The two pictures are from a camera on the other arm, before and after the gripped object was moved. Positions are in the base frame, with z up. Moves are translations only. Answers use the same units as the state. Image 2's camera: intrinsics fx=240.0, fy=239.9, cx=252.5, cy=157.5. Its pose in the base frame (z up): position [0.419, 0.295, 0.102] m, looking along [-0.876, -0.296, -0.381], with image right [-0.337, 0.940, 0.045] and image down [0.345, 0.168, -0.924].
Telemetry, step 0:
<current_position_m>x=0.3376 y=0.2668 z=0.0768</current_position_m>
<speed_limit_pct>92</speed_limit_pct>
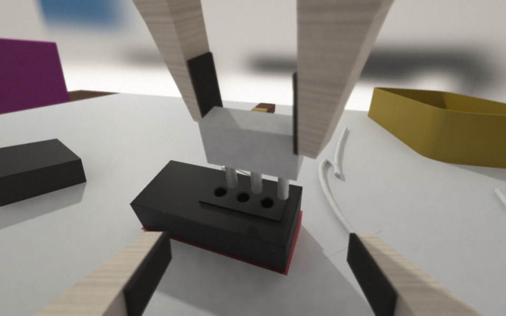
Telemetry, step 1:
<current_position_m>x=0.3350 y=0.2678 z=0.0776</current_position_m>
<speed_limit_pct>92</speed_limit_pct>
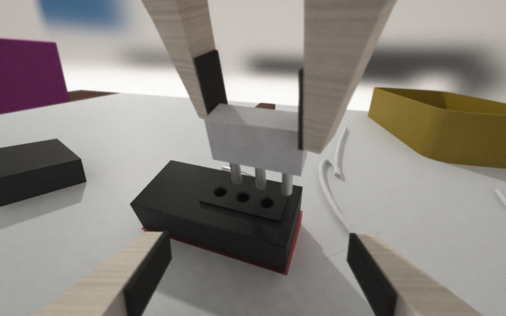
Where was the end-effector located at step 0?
x=0.3376 y=0.2668 z=0.0768
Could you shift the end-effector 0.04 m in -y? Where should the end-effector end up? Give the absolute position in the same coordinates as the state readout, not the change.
x=0.3350 y=0.2278 z=0.0776
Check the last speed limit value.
92%
